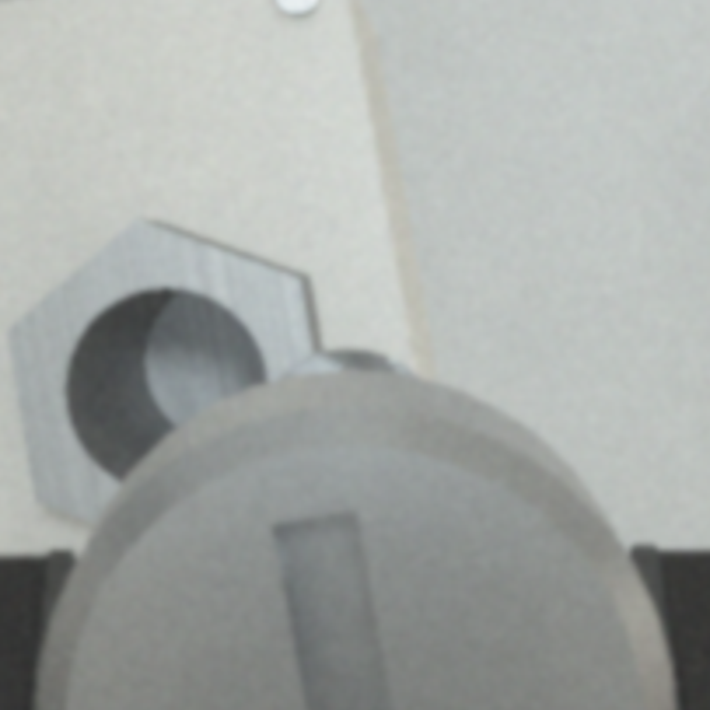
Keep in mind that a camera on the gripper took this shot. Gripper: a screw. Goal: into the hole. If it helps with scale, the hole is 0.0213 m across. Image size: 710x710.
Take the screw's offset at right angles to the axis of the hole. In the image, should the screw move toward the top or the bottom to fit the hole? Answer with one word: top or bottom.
top
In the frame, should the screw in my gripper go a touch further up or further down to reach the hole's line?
up
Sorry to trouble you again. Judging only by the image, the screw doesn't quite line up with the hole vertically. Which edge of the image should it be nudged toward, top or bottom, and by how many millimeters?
Top, 4.8 mm
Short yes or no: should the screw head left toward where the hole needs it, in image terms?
Yes
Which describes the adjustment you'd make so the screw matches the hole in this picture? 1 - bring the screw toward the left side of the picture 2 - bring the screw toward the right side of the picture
1
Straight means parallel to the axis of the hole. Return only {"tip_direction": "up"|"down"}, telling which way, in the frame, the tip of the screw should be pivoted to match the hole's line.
{"tip_direction": "down"}
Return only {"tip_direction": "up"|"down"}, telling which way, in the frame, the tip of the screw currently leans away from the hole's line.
{"tip_direction": "up"}
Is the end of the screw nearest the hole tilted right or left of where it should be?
left
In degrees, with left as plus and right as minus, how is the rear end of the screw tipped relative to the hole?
-4°
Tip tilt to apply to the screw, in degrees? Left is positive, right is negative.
-4°
